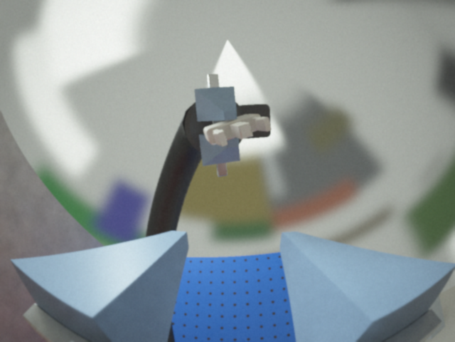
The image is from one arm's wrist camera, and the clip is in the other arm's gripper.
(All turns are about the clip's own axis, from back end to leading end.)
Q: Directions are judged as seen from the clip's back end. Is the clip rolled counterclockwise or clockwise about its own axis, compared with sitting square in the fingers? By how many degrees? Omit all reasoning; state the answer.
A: clockwise, 12°
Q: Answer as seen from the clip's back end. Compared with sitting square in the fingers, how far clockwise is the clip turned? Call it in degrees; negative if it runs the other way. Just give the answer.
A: +12
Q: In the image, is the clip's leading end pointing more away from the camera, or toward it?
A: toward
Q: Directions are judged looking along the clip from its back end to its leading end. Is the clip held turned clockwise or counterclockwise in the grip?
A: clockwise
